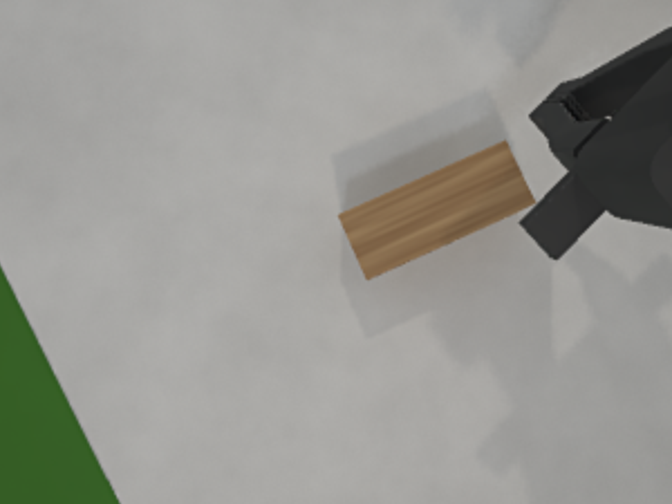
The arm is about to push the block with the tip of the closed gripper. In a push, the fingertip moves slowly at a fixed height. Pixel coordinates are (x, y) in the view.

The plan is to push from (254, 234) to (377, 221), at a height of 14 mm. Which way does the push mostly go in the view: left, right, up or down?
right

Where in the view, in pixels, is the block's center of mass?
(433, 213)

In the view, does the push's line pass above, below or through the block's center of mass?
Through it

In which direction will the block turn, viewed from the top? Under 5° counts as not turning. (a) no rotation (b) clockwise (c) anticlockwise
a
